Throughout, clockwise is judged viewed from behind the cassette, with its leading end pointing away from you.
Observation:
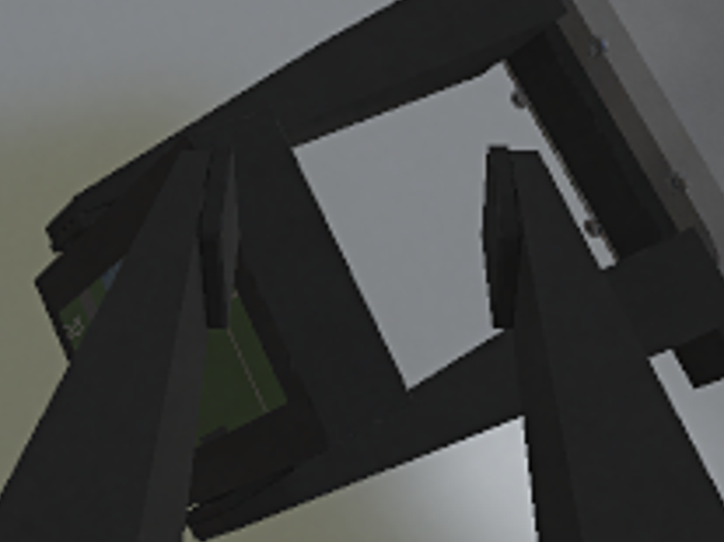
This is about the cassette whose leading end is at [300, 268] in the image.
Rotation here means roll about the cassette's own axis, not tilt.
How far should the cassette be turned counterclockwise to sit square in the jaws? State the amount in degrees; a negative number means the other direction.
-2
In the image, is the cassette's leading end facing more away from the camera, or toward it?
Toward
